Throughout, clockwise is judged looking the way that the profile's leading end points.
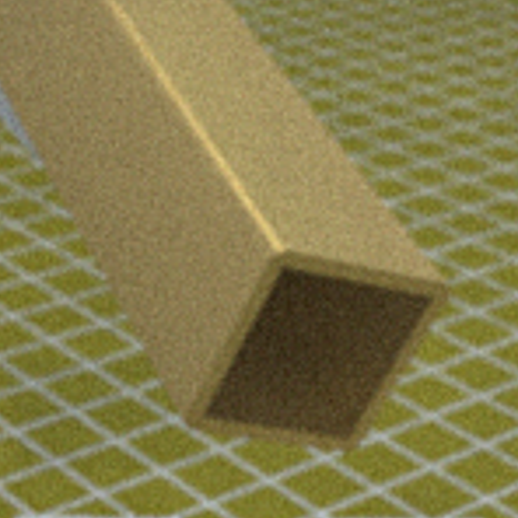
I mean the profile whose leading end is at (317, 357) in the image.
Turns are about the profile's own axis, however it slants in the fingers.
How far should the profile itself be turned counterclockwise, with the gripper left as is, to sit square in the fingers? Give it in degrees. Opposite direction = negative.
-21.4
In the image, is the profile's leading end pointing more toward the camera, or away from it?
Toward
